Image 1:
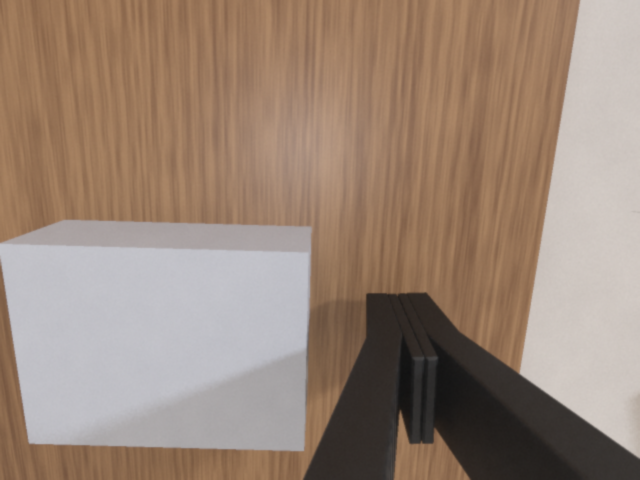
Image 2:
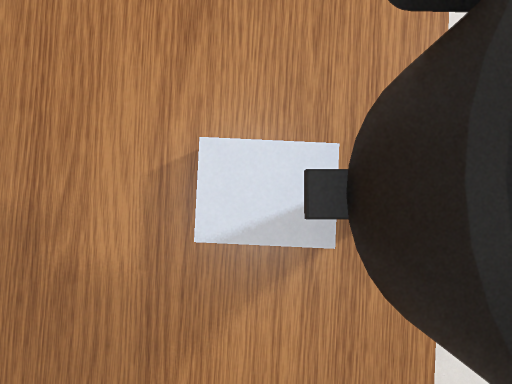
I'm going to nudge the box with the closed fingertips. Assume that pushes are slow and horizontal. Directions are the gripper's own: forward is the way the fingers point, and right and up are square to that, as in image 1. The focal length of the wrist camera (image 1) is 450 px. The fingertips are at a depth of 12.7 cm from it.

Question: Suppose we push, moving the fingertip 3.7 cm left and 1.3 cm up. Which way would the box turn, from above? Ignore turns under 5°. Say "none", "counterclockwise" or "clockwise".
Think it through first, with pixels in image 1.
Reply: The push goes from [395, 326] to [260, 285].
In image 1, it goes mostly left.
The center of mass is at [177, 329]. Projected to the push's height, it's at [183, 320].
The push's line passes above the center of mass.
Pushing left, above the center of mass, turns it counterclockwise.
Answer: counterclockwise
